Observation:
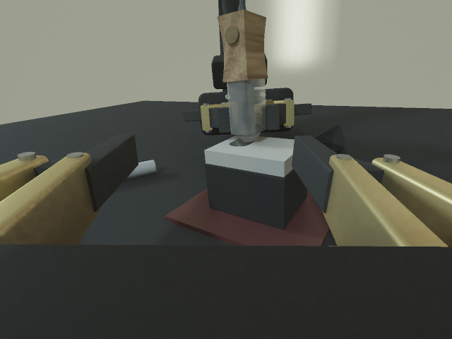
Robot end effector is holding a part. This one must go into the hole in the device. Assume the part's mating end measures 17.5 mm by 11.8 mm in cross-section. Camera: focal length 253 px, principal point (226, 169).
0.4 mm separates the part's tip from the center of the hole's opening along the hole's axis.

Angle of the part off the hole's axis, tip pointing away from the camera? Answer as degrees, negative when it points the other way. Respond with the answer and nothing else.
-3

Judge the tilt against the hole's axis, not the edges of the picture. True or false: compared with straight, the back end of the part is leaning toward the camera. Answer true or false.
false

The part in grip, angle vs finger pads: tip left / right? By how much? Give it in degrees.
right, 1°

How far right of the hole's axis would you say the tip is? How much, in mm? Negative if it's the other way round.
+5

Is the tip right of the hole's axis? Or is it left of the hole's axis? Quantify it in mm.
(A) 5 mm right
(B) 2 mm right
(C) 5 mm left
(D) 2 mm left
A

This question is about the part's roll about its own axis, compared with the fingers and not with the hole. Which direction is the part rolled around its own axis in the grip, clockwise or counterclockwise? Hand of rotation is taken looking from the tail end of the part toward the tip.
clockwise

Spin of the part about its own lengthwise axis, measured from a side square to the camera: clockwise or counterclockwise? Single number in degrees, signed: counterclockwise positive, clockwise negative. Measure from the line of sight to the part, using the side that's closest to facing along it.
-30

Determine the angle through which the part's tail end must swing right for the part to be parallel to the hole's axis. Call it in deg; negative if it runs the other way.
+1

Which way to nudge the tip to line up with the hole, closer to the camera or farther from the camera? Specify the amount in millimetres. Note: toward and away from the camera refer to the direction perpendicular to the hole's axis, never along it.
Can't tell exactly from this view: somewhere between 11 mm closer and 0 mm. I'd look again from closer, or from another side.
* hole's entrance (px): (242, 142)
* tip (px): (249, 140)
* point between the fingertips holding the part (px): (248, 119)
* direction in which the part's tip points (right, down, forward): [0.09, 0.94, 0.32]
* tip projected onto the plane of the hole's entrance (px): (249, 140)
